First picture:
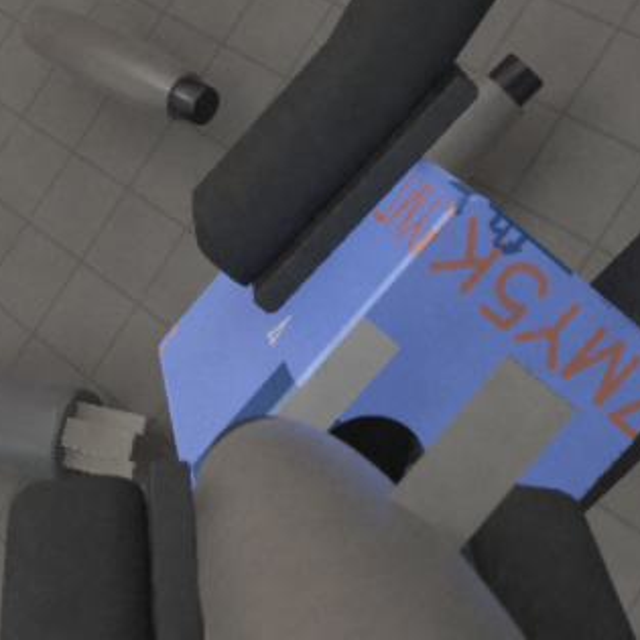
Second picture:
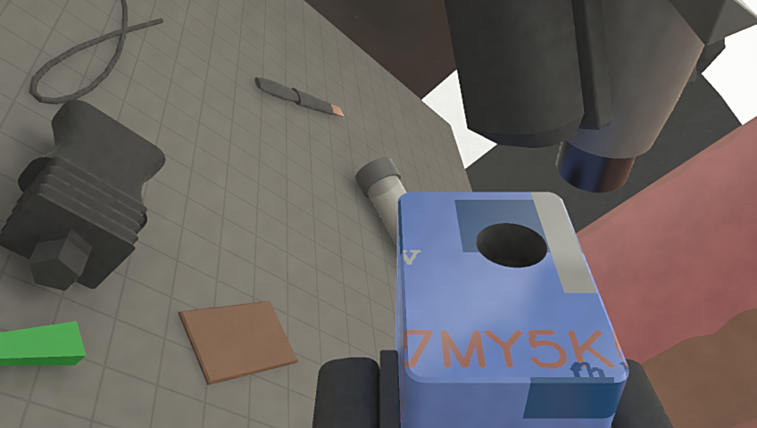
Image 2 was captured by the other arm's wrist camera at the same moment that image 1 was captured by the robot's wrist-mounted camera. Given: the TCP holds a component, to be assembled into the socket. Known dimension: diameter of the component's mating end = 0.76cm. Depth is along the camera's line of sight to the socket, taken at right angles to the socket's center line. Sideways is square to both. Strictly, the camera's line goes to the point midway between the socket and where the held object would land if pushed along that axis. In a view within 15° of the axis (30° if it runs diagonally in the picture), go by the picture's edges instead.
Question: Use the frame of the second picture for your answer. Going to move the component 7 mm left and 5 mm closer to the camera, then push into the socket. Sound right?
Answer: Not yet. Swing the component's back end 4 degrees left and 4 degrees farther from the camera, pivoting on its tip. Then make that move, and push it straight in.
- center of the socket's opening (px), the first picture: (370, 471)
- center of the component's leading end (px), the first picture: (262, 474)
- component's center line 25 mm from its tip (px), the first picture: (348, 635)
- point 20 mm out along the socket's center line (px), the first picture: (444, 611)
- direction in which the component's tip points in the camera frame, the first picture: [-0.04, -0.06, 1.00]
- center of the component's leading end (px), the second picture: (590, 171)
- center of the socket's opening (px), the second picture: (511, 244)
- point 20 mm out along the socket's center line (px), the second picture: (538, 76)
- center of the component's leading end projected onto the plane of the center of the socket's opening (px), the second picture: (577, 227)
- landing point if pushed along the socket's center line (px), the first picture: (247, 431)

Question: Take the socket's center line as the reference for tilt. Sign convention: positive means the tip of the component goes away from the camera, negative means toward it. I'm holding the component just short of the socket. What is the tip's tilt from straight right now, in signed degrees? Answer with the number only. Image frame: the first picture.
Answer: 4

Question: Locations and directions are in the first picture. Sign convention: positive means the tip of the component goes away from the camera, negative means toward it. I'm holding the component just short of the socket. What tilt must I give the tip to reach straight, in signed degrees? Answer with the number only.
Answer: -4

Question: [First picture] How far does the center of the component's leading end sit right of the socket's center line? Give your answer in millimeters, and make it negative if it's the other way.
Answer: -6

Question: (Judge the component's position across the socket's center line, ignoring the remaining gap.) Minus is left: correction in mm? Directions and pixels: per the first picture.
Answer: 6 mm
